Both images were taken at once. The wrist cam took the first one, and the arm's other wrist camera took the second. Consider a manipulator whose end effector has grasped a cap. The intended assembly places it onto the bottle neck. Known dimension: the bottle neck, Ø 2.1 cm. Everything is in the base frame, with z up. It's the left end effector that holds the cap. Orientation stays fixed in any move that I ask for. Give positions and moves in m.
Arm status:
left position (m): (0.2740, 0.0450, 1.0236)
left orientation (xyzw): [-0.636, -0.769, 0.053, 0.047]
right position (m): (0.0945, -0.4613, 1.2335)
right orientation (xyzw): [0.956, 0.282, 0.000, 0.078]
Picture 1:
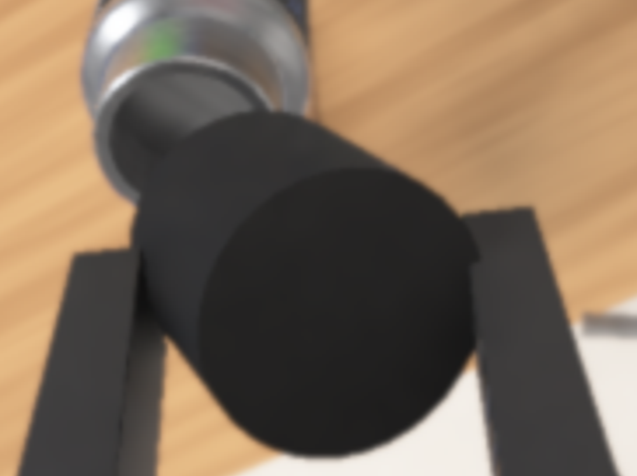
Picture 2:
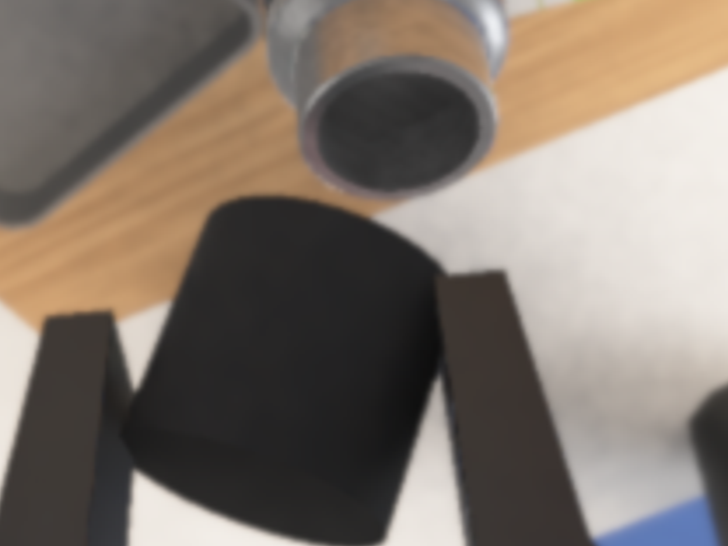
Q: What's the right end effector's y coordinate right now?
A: -0.4613 m

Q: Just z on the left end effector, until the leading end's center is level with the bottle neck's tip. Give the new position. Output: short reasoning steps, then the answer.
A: Now at (0.2740, 0.0450, 1.0236)
Move by (0.0000, 0.0000, -0.0183)
x: 0.2740 + 0.0000 = 0.2740
y: 0.0450 + 0.0000 = 0.0450
z: 1.0236 - 0.0183 = 1.0053
Answer: (0.2740, 0.0450, 1.0053)

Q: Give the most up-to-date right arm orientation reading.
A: [0.956, 0.282, 0.000, 0.078]

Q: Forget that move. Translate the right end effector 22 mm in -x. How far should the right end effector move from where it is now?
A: (-0.0220, 0.0000, 0.0000)
